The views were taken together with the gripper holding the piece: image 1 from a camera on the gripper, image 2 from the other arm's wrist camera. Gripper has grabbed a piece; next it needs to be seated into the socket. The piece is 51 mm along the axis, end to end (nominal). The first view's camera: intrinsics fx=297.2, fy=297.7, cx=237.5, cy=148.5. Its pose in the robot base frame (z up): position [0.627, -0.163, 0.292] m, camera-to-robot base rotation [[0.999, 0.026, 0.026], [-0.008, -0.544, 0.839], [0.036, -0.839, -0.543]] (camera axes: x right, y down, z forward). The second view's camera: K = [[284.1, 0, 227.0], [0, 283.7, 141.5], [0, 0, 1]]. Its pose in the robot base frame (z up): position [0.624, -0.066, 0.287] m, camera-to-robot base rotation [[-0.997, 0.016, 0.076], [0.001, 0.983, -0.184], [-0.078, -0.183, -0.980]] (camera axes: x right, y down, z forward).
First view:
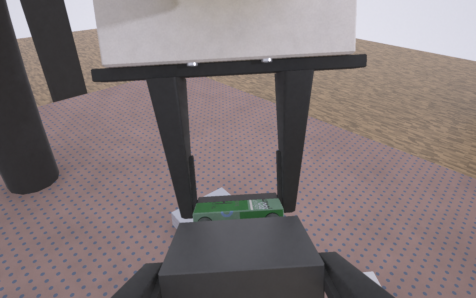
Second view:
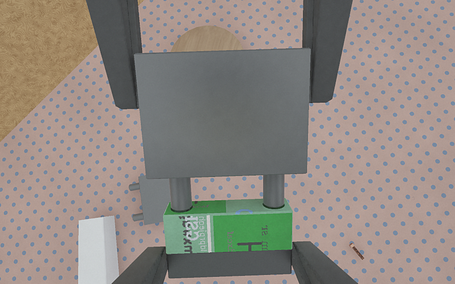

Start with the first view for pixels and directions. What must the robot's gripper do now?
It's lined up and straight, so guide it straight in.
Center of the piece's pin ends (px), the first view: x=238, y=222
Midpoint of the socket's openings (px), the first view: x=238, y=222
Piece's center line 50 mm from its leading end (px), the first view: x=242, y=288
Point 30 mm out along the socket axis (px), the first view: x=240, y=254
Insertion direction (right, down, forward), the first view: [-0.02, -0.17, 0.99]
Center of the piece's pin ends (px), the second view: x=227, y=205
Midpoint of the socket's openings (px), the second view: x=227, y=206
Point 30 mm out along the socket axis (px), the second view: x=224, y=121
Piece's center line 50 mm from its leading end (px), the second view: x=222, y=57
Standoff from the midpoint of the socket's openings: 0.2 mm
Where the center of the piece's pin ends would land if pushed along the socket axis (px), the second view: x=227, y=206
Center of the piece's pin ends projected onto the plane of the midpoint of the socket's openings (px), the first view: x=238, y=222
